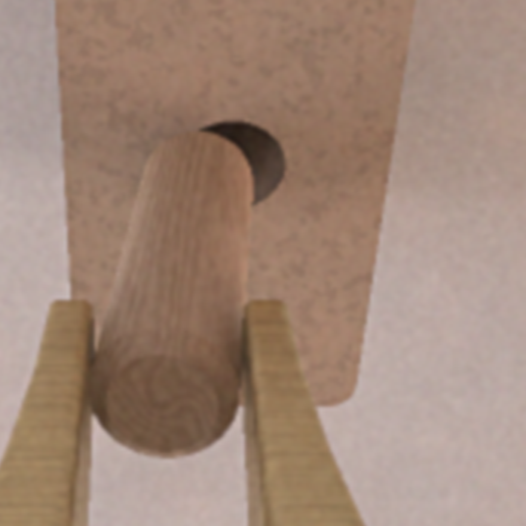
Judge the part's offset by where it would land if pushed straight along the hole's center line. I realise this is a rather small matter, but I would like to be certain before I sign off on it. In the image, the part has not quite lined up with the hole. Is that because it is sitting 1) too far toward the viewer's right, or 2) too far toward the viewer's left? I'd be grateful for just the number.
2
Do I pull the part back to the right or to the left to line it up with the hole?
right
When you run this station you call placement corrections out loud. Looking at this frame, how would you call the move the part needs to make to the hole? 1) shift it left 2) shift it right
2
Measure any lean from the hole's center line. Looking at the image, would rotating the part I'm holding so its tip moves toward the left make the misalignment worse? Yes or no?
No
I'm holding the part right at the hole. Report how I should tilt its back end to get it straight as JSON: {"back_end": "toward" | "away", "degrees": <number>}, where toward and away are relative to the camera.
{"back_end": "away", "degrees": 15}
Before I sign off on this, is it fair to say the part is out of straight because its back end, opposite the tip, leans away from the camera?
No
